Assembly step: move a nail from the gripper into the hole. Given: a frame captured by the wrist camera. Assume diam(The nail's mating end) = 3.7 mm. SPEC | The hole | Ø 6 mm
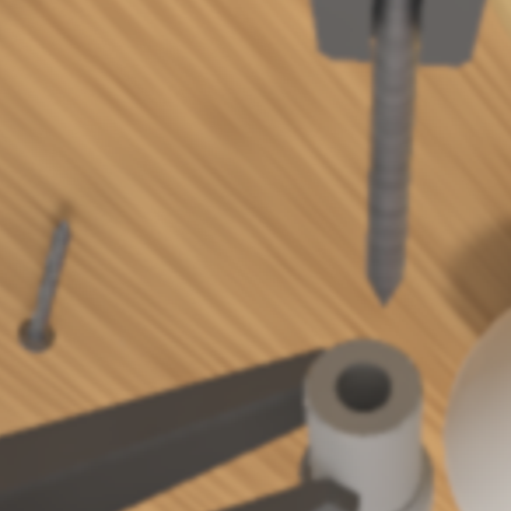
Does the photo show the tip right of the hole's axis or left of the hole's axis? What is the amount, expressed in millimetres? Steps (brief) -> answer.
Tip at (383,304), hole at (363,387)
Gap along the axis ≈ 10.2 mm
Pushed straight in, it lands at (384,359)
Its miss has a component of 21.0 px right
Scale that way ≈ 9.78 px/mm
Offset = 21.0 / 9.78 = 2.1 mm
So: Right, 2.1 mm
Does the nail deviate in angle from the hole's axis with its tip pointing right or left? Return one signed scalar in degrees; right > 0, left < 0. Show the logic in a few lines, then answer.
Tip at (383,304)
30 mm back along its center line: (392,107)
If it were straight, that would be at (381,106)
The difference has a component of 10.7 px right
At about 12.07 px/mm, that's 10.7 / 12.07 = 0.9 mm
Its tail end leans asin(0.9 / 30) = 2° that way, so its tip points left
So: -2
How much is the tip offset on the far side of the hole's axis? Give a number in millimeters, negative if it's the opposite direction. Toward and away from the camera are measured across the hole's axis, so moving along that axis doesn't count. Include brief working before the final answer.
Tip at (383,304), hole at (363,387)
Gap along the axis ≈ 10.2 mm
Pushed straight in, it lands at (384,359)
Its miss has a component of 28.1 px away from the camera
Scale that way ≈ 8.54 px/mm
Offset = 28.1 / 8.54 = 3.3 mm
So: 3.3
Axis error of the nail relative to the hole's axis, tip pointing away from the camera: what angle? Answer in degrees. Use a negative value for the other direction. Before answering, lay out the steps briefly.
Tip at (383,304)
30 mm back along its center line: (392,107)
If it were straight, that would be at (381,106)
The difference has a component of 0.9 px towards the camera
At about 9.95 px/mm, that's 0.9 / 9.95 = 0.1 mm
Its tail end leans asin(0.1 / 30) = 0° that way
So: 0
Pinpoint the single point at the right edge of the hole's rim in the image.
(392,387)
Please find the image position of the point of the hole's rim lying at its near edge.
(364,413)
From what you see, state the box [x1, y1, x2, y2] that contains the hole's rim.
[334, 362, 392, 413]
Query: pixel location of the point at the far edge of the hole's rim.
(363,362)
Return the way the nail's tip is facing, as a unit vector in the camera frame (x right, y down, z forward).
[-0.05, 0.35, 0.93]
